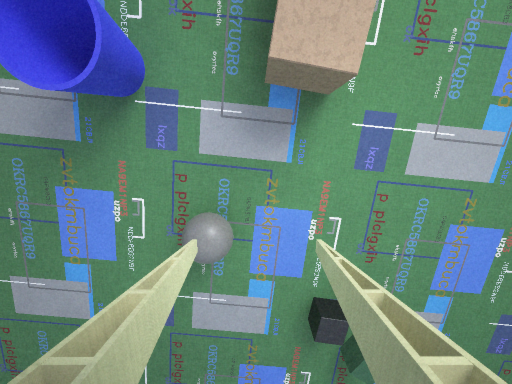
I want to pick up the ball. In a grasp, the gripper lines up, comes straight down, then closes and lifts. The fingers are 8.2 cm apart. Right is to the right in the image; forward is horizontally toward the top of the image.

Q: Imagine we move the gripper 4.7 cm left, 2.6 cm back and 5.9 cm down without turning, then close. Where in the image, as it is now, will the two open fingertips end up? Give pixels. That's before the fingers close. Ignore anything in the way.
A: (167, 242) and (250, 242)

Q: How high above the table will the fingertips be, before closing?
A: 2.9 cm

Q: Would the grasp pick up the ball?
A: Yes

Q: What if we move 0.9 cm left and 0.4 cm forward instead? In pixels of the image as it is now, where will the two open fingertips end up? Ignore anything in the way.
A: (183, 240) and (303, 240)

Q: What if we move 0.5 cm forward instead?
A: (196, 239) and (316, 238)

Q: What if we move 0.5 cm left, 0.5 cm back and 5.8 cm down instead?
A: (208, 222) and (294, 222)

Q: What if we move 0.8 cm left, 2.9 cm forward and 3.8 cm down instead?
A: (197, 192) and (296, 192)

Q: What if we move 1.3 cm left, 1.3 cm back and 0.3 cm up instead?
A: (177, 264) and (296, 264)

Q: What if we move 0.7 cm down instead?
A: (199, 240) and (313, 240)

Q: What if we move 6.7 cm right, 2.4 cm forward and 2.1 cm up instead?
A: (302, 223) and (446, 223)

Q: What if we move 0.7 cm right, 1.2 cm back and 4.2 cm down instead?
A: (218, 236) and (310, 236)
